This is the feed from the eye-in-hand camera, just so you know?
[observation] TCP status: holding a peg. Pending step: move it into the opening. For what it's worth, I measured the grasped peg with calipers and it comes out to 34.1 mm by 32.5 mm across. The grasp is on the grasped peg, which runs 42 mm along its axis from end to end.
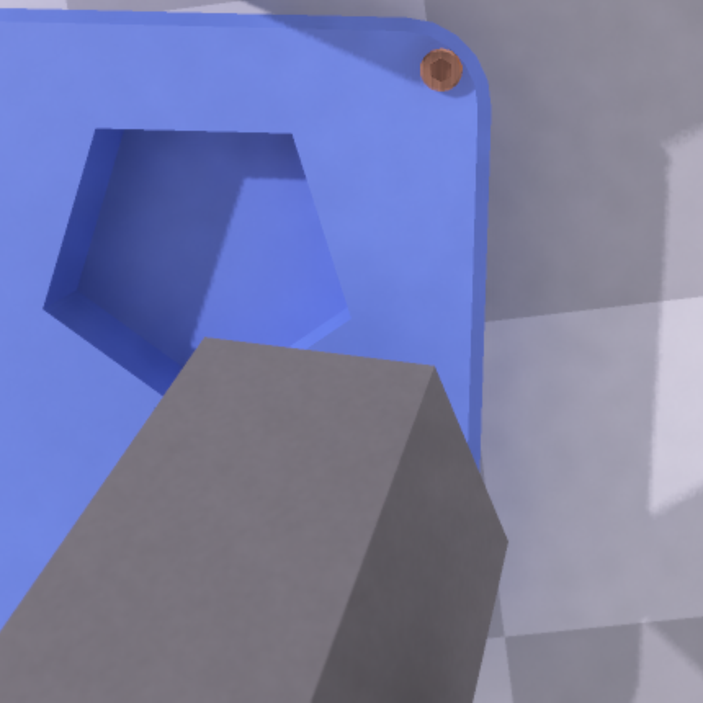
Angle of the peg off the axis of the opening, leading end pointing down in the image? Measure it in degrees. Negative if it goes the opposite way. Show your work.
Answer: Leading end at (333, 466)
20 mm back along its center line: (254, 645)
If it were straight, that would be at (298, 569)
The difference has a component of 89.5 px down in the image
At about 11.98 px/mm, that's 89.5 / 11.98 = 7.5 mm
Its tail end leans asin(7.5 / 20) = 22° that way, so its leading end points up in the image
Final answer: -22

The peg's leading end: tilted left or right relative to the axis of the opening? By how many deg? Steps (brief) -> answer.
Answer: Leading end at (333, 466)
20 mm back along its center line: (254, 645)
If it were straight, that would be at (298, 569)
The difference has a component of 51.1 px left
At about 12.86 px/mm, that's 51.1 / 12.86 = 4.0 mm
Its tail end leans asin(4.0 / 20) = 12° that way, so its leading end points right
Final answer: right, 12°

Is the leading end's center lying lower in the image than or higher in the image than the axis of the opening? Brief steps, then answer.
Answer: Leading end at (333, 466), opening at (195, 264)
Gap along the axis ≈ 18.8 mm
Pushed straight in, it lands at (355, 402)
Its miss has a component of 137.3 px down in the image
Scale that way ≈ 8.65 px/mm
Offset = 137.3 / 8.65 = 15.9 mm
Final answer: lower

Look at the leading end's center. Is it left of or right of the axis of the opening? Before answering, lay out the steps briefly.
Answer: Leading end at (333, 466), opening at (195, 264)
Gap along the axis ≈ 18.8 mm
Pushed straight in, it lands at (355, 402)
Its miss has a component of 155.7 px right
Scale that way ≈ 8.87 px/mm
Offset = 155.7 / 8.87 = 17.6 mm
Final answer: right

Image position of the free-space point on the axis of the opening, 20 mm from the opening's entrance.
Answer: (137, 306)
